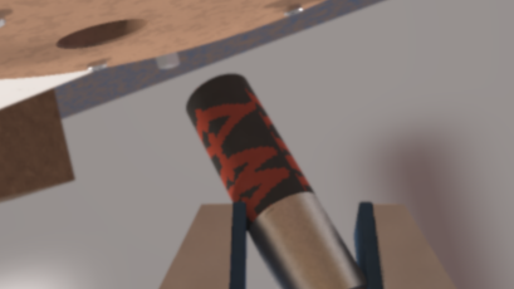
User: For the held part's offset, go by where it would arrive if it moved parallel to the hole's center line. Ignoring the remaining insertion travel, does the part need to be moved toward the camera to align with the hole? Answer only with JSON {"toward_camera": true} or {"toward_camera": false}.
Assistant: {"toward_camera": true}

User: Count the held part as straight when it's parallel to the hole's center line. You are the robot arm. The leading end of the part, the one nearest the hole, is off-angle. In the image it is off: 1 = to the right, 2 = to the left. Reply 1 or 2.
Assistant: 2

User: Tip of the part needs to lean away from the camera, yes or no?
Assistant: No

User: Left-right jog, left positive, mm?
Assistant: 17.8 mm
